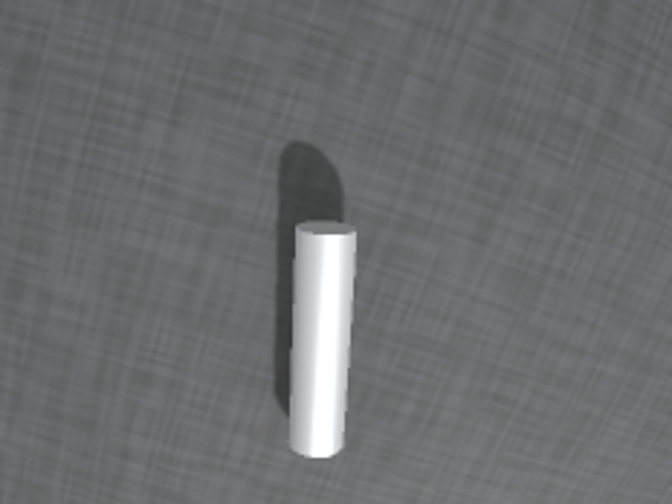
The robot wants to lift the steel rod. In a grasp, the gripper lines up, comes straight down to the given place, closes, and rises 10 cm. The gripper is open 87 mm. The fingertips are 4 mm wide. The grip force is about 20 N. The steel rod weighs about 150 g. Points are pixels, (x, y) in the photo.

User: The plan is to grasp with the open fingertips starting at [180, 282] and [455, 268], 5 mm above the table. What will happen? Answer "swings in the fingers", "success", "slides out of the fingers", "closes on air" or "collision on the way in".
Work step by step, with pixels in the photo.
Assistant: Way in: clear.
The fingers overlap it by 13 mm from their tips.
Width at the pads: 18 mm
Once gripped, the pads press on it head-on.
Weight: about 150 g
Center of mass: [321, 342], 21 mm horizontally from the middle of where it's gripped
The pads can hold that.
Answer: success
